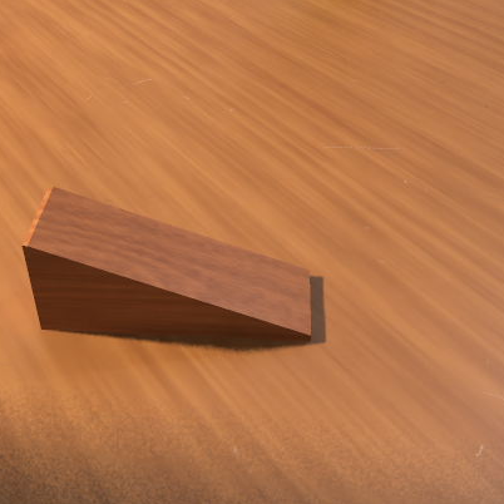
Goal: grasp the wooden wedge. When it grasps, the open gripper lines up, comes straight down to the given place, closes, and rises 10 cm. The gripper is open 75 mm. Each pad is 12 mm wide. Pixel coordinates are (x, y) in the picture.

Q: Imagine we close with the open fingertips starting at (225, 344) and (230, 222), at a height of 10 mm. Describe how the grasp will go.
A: It's held firmly, and lifts cleanly.
